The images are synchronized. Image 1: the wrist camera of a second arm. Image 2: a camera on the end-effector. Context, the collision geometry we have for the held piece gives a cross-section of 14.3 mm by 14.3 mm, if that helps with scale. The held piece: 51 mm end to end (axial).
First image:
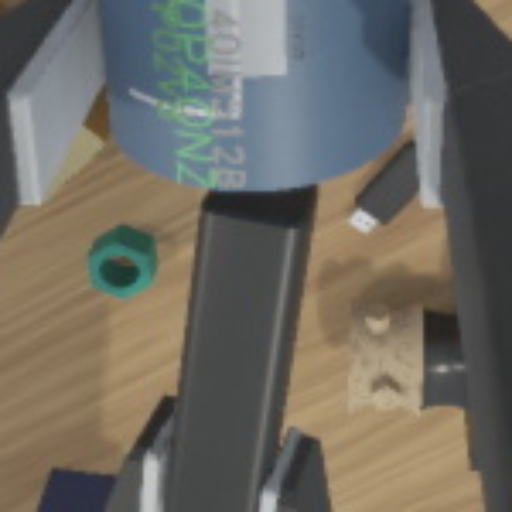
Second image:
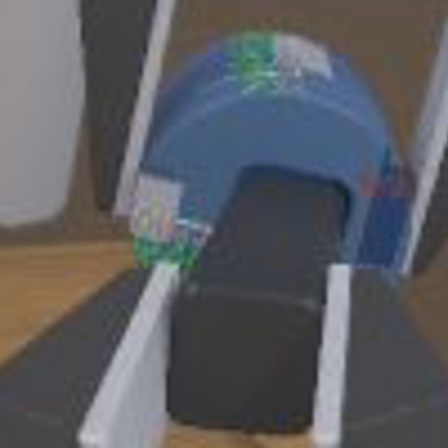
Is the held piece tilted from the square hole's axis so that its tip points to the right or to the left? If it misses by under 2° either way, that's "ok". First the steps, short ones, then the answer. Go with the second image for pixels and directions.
Tip at (284, 232)
50 mm back along its center line: (245, 360)
If it were straight, that would be at (305, 423)
The difference has a component of 51.9 px to the left
At about 10.57 px/mm, that's 51.9 / 10.57 = 4.9 mm
Its tail end leans asin(4.9 / 50) = 6° that way, so its tip points to the right
Answer: Right
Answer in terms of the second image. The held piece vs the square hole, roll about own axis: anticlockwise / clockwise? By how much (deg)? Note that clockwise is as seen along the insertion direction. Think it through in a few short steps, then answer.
Across its tip, its midline runs from (235, 226) to (334, 238)
Matched to the square hole, that would run from (236, 220) to (333, 244)
So it's rolled about 8° anticlockwise
Answer: Anticlockwise, 8°
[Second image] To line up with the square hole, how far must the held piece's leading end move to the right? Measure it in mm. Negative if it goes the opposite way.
+0.4
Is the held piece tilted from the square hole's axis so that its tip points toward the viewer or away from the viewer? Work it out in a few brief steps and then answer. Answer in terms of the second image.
Tip at (284, 232)
50 mm back along its center line: (245, 360)
If it were straight, that would be at (305, 423)
The difference has a component of 65.7 px toward the viewer
At about 9.21 px/mm, that's 65.7 / 9.21 = 7.1 mm
Its tail end leans asin(7.1 / 50) = 8° that way, so its tip points away from the viewer
Answer: Away
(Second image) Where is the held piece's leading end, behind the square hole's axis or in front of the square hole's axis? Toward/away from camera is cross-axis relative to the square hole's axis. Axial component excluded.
In front
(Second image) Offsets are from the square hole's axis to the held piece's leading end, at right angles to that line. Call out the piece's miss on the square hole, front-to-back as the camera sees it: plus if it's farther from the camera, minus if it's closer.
-3.5 mm
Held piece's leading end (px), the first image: (262, 191)
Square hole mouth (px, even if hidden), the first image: (274, 112)
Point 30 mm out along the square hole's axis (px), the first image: (278, 296)
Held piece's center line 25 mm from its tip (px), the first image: (240, 352)
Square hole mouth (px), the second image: (287, 228)
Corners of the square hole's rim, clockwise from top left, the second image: (242, 161), (358, 187), (329, 291), (216, 269)
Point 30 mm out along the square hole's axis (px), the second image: (297, 320)
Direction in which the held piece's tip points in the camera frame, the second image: [-0.06, -0.26, 0.96]
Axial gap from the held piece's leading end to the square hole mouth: 10.2 mm
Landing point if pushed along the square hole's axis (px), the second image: (282, 205)
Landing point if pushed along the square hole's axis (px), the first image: (261, 124)
